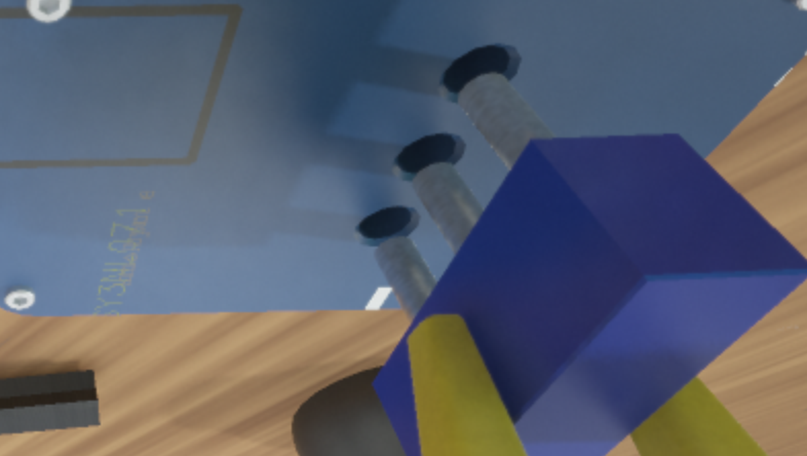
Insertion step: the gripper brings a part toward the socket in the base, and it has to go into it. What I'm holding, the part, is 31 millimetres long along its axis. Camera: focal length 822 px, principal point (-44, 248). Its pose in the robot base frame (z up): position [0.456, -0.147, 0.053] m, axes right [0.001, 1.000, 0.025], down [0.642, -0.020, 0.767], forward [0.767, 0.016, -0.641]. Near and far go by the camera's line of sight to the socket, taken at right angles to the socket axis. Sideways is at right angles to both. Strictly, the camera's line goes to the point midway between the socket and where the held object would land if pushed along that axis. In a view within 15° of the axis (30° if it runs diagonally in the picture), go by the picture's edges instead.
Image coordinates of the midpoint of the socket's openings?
(428, 158)
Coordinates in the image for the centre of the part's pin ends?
(433, 177)
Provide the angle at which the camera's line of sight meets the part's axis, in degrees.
51.9
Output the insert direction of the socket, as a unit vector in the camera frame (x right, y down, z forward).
[-0.03, -0.77, 0.64]
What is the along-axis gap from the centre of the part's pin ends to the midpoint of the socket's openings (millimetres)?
2.2
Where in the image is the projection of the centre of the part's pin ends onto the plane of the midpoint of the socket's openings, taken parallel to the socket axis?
(426, 164)
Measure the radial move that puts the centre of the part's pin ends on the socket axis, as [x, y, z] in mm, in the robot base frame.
[-1.0, -0.2, 0.0]
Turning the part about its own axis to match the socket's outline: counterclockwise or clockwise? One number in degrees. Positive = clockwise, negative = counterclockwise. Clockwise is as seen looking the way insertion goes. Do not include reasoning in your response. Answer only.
0.0
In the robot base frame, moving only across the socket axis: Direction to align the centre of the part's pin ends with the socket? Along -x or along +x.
-x
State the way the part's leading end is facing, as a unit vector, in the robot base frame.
[0.06, -0.03, -1.00]
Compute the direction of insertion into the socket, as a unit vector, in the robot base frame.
[0.00, 0.00, -1.00]
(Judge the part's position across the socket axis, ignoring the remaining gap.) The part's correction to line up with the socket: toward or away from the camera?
Toward
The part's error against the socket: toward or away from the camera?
Away
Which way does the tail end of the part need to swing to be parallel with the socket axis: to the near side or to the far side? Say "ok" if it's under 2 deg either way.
ok
